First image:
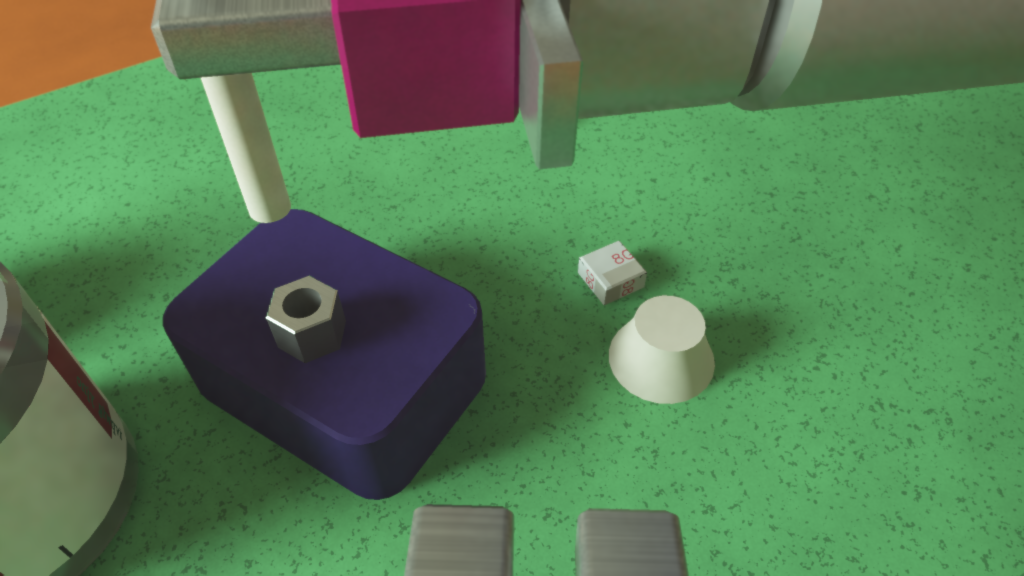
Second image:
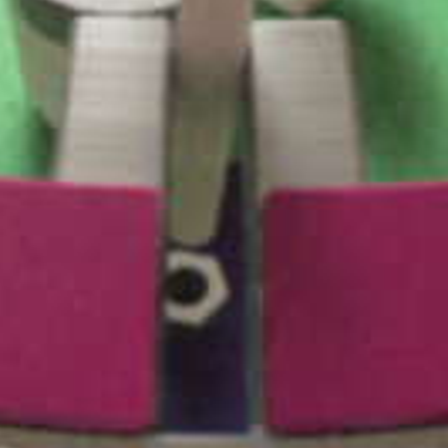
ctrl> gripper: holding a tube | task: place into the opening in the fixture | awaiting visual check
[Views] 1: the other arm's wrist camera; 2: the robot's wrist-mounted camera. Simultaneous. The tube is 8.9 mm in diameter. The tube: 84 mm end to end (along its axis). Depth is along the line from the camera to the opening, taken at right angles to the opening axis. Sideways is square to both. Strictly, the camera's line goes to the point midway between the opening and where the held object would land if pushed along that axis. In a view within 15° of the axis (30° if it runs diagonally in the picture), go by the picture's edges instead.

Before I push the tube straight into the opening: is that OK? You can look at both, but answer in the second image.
Yes. It's lined up and straight, so slide it straight in.
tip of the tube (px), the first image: (270, 208)
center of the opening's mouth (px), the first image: (301, 302)
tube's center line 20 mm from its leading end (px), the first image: (245, 134)
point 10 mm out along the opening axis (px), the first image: (292, 276)
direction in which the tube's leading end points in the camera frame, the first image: [0.01, 0.66, 0.75]
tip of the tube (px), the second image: (190, 224)
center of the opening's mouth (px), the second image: (185, 286)
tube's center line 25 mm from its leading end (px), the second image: (198, 157)
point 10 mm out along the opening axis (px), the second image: (186, 269)
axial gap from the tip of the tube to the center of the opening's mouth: 32.6 mm
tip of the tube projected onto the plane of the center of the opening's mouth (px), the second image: (187, 286)
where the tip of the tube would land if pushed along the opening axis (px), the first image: (302, 302)
